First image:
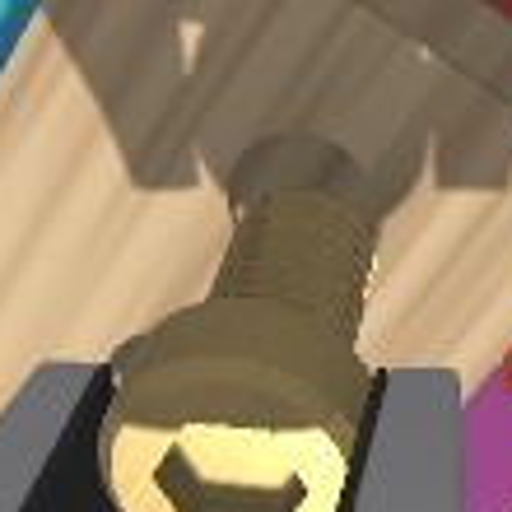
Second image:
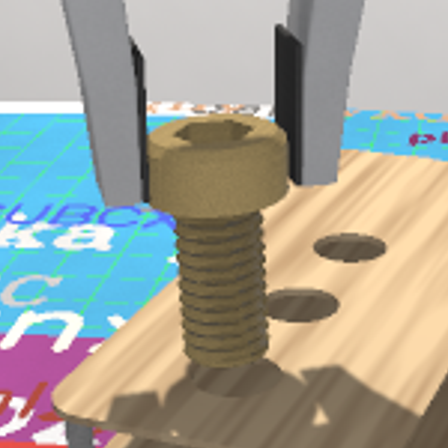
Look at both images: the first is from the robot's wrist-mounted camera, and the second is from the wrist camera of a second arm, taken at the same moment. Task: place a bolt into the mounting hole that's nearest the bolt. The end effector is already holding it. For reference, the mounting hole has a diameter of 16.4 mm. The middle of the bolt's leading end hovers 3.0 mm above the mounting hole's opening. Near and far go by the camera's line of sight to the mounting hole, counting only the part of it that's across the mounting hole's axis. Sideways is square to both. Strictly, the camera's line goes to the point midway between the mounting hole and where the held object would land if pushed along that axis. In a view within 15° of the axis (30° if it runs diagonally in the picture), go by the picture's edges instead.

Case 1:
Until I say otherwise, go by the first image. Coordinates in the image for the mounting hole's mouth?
[299, 200]
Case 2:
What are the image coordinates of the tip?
[304, 249]
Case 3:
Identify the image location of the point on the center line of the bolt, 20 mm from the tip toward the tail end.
[271, 350]
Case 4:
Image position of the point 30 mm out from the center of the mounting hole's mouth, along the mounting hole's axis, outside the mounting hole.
[238, 345]
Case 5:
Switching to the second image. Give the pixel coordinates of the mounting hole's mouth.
[236, 374]
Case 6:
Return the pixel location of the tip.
[226, 349]
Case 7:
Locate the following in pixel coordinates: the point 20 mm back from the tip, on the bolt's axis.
[220, 247]
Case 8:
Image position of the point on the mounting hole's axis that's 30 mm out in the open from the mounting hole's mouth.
[232, 219]
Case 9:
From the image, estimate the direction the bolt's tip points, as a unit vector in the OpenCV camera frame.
[0.00, 0.86, 0.51]
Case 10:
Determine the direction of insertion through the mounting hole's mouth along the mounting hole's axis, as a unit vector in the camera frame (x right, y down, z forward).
[-0.03, 0.85, 0.53]
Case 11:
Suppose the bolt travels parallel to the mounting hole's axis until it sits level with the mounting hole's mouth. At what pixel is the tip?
[227, 364]
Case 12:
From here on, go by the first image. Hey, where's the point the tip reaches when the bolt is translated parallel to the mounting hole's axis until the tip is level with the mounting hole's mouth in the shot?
[309, 236]
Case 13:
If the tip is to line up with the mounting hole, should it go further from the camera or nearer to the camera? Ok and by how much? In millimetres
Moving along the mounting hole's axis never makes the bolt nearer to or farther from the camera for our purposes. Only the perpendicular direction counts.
3.7 mm nearer
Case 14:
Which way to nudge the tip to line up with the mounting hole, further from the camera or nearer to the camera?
nearer
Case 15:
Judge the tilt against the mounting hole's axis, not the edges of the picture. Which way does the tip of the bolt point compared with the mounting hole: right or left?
Left
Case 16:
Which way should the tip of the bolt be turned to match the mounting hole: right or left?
Right
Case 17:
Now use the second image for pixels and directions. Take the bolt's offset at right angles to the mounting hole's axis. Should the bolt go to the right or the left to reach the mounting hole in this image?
The right
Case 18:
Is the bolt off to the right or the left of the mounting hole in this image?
The left
